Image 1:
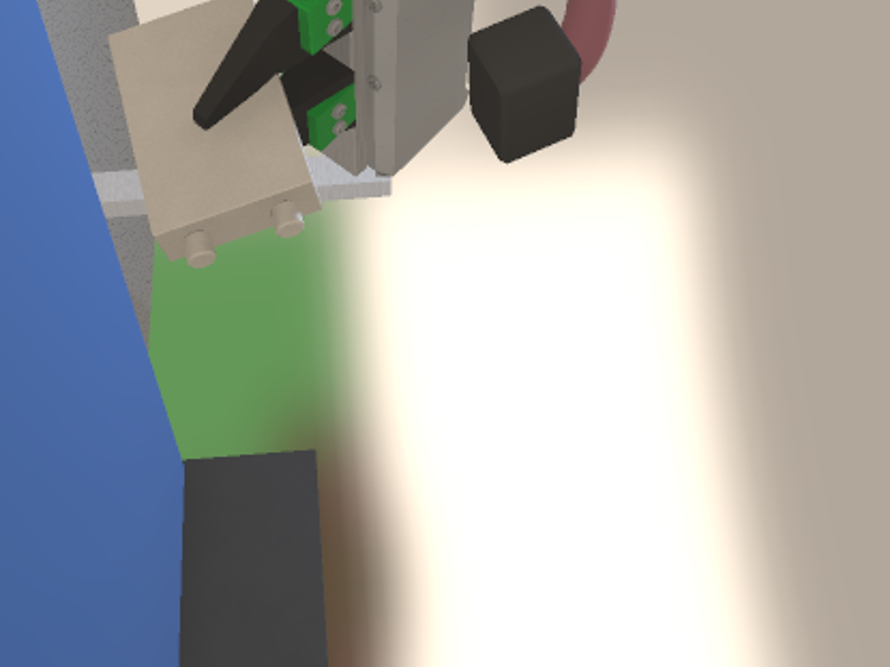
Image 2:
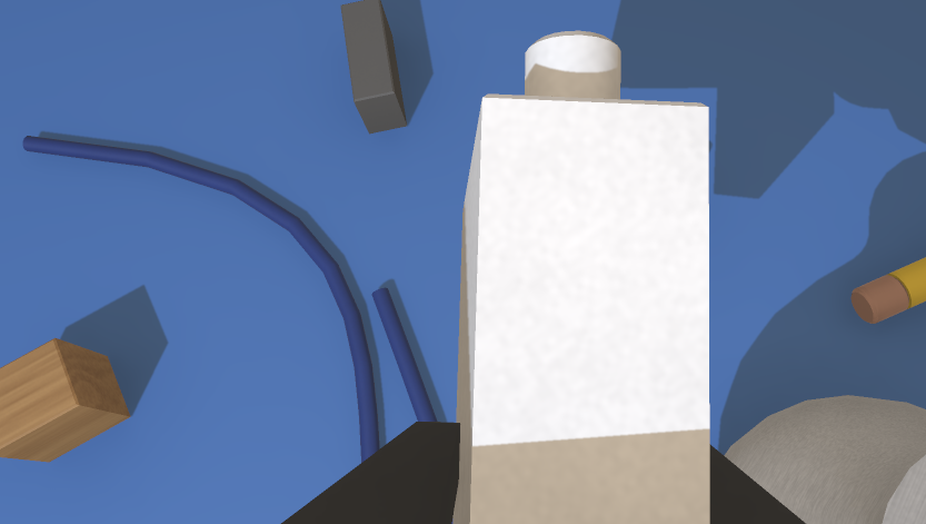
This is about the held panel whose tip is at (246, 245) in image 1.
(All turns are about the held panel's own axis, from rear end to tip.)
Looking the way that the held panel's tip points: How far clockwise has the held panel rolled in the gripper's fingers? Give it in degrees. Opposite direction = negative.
+9
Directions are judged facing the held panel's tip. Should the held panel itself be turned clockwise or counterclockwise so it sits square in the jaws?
clockwise
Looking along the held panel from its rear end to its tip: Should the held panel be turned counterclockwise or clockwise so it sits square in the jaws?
counterclockwise
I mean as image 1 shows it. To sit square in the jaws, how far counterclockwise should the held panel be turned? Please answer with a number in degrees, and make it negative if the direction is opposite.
-9
